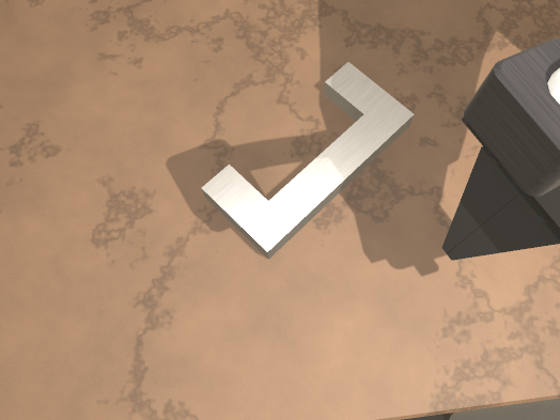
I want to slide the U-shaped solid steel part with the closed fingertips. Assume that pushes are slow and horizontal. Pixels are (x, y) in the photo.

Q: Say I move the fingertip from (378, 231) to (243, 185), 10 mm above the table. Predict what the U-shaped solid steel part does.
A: It slides, and turns clockwise by about 30° (seen from above).
